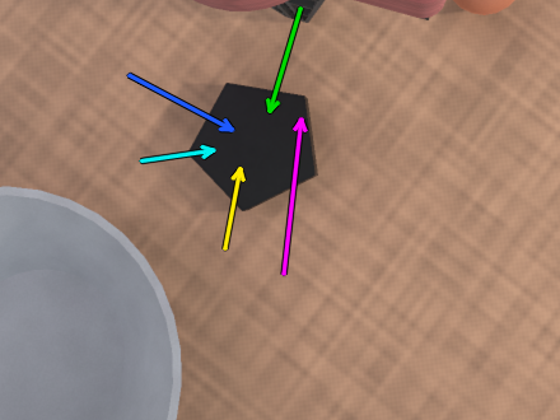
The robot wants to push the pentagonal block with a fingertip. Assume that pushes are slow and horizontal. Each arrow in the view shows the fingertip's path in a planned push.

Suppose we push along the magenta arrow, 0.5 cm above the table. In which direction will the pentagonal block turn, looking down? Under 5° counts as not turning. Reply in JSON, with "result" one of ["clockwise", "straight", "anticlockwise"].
{"result": "anticlockwise"}

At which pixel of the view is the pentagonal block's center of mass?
[257, 143]

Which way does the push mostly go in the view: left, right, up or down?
up

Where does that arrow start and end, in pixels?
From [283, 273] to [301, 119]
